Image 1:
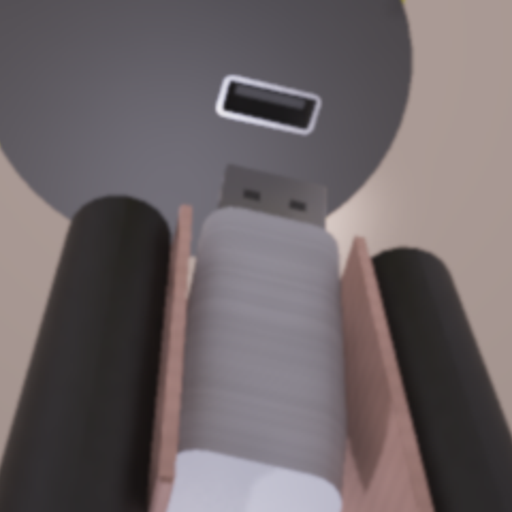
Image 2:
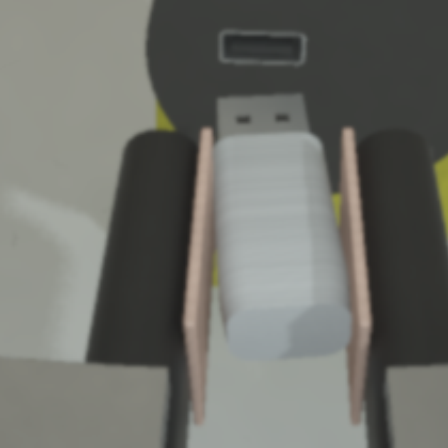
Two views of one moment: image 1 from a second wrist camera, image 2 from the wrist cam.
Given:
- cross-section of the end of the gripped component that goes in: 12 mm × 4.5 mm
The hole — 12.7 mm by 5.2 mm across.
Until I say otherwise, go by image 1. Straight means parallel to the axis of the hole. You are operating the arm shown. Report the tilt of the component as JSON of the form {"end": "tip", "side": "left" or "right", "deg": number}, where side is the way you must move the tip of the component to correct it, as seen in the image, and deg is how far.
{"end": "tip", "side": "left", "deg": 5}

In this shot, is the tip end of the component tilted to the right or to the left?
It's tilted to the right.

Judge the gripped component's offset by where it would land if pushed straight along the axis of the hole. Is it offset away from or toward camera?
Away

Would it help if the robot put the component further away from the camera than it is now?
No

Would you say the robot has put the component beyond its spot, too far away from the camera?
Yes

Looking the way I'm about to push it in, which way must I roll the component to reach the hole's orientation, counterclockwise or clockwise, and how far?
Clockwise, 2°.

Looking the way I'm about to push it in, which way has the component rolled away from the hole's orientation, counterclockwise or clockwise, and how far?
Counterclockwise, 2°.

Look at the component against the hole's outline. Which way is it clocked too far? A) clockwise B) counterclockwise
B
